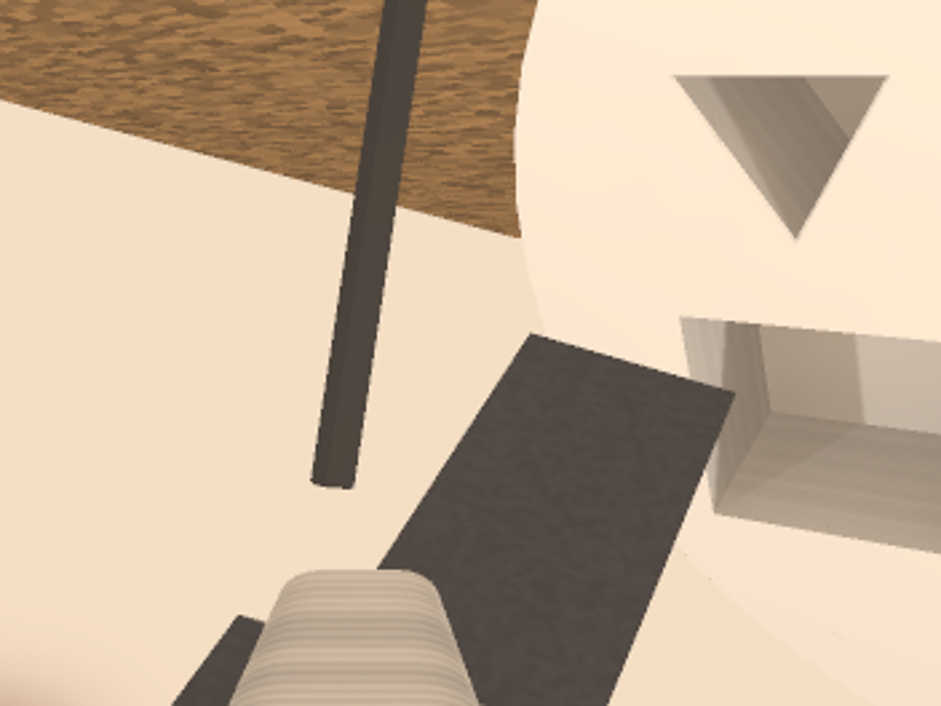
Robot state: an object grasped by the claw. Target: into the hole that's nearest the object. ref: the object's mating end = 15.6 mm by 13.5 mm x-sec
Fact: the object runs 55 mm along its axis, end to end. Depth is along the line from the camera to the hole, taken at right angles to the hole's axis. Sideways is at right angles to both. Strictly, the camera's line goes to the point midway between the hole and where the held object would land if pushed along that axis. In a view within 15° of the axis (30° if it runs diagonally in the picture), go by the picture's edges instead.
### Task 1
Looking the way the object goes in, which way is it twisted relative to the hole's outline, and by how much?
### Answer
Clockwise, 17°

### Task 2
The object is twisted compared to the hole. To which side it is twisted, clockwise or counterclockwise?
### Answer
Clockwise

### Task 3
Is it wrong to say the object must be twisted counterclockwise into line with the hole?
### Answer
No

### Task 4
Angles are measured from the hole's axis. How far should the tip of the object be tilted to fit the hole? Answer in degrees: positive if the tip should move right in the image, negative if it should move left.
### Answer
+4°

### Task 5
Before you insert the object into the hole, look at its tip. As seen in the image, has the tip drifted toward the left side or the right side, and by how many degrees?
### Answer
The left side, 4 degrees

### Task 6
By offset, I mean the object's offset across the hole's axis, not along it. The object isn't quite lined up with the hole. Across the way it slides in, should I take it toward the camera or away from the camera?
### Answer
toward

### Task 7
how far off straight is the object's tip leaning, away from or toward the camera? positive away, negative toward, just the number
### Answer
+7°

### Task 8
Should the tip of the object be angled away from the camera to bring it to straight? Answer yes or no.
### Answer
no
